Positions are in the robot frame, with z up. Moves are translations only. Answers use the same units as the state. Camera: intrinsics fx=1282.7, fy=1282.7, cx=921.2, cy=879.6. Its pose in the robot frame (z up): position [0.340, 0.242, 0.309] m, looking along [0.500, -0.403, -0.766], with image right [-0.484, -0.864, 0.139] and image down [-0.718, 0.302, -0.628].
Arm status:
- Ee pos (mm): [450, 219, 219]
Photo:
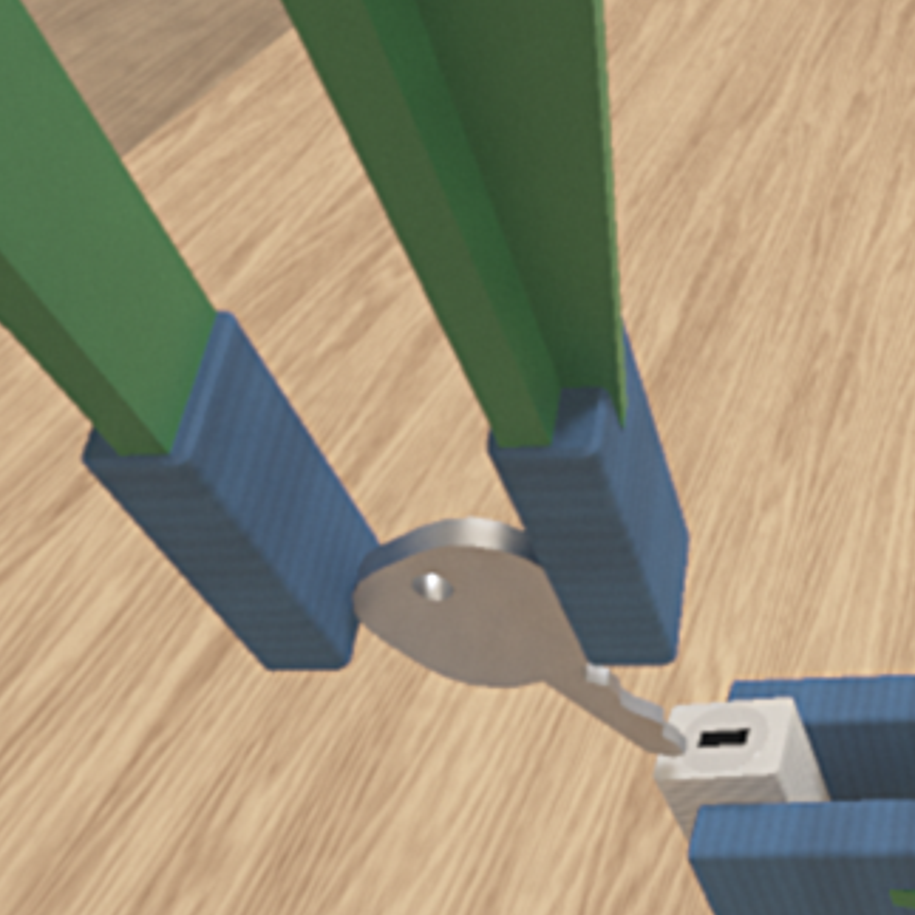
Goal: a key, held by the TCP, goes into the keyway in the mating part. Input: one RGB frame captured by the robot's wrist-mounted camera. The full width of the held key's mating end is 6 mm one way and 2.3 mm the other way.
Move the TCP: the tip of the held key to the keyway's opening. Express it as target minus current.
[1, -6, -1]
